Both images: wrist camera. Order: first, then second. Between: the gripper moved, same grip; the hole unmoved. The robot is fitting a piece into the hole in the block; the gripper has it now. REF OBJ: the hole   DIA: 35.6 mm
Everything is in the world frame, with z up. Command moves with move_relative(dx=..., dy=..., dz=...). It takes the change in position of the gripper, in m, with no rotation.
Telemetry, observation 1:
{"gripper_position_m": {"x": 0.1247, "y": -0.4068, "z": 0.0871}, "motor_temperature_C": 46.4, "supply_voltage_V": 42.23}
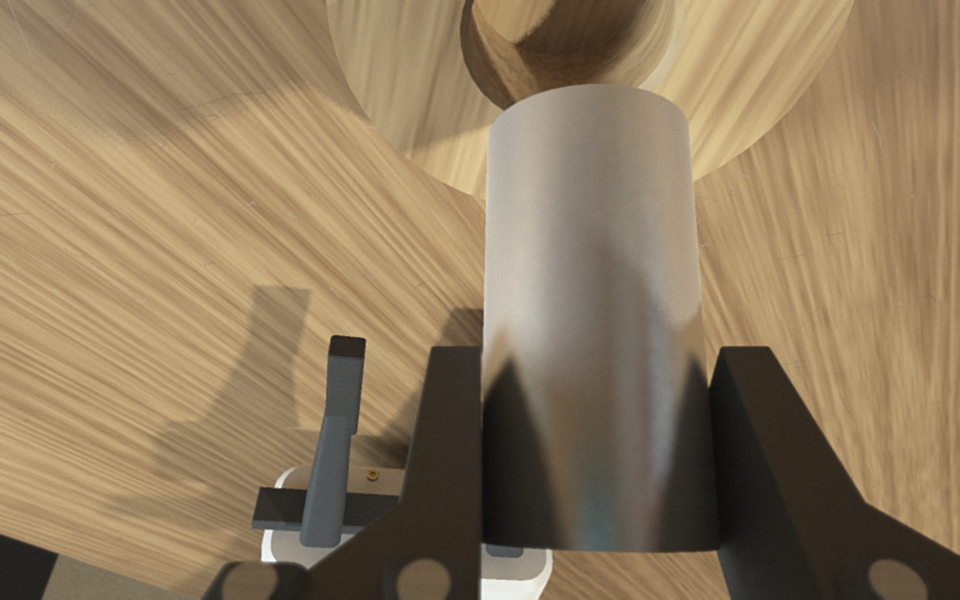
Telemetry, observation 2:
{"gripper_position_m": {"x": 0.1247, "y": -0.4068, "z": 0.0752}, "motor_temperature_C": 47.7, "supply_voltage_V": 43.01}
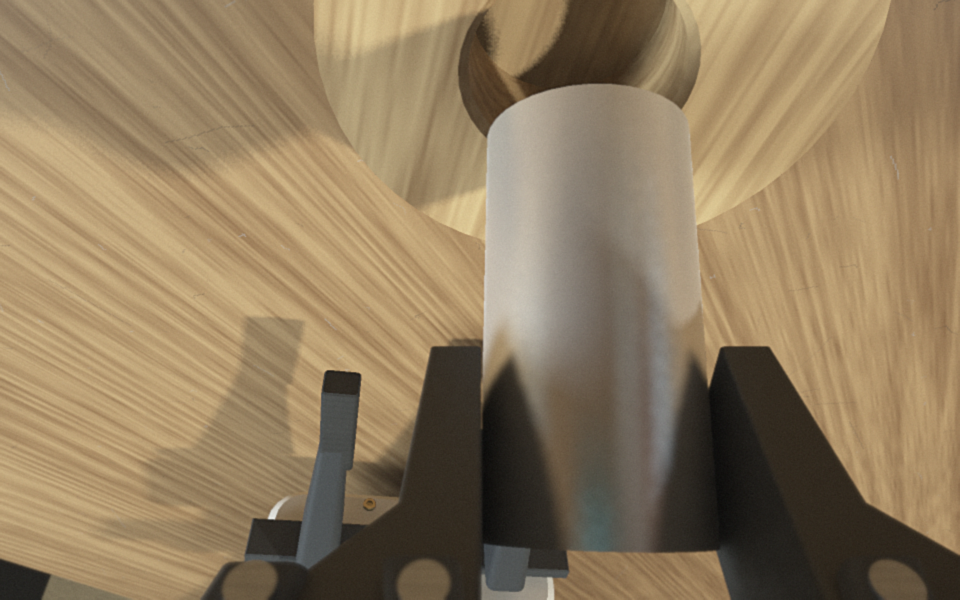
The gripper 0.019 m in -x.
move_relative(dx=-0.0190, dy=0.0000, dz=0.0000)
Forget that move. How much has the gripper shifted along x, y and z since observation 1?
{"x": 0.0000, "y": 0.0000, "z": -0.0119}
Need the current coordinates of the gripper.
{"x": 0.1247, "y": -0.4068, "z": 0.0752}
